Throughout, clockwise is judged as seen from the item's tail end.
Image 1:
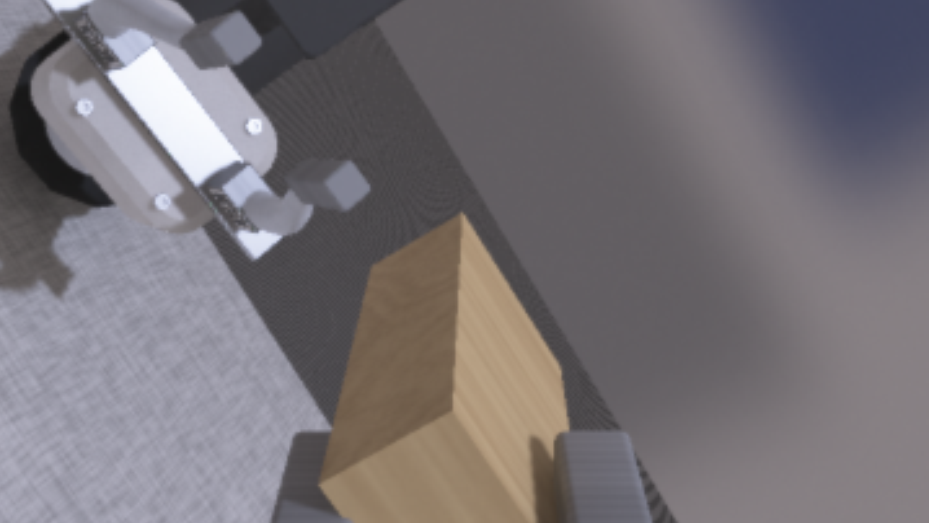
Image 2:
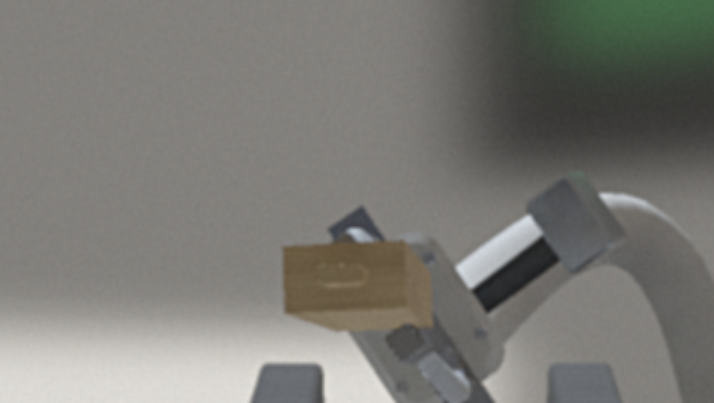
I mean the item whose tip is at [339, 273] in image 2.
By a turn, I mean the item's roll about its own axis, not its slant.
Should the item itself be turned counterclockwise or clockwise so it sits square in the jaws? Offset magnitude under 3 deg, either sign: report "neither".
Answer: clockwise
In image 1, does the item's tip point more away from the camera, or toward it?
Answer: away
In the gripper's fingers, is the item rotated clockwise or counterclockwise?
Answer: counterclockwise
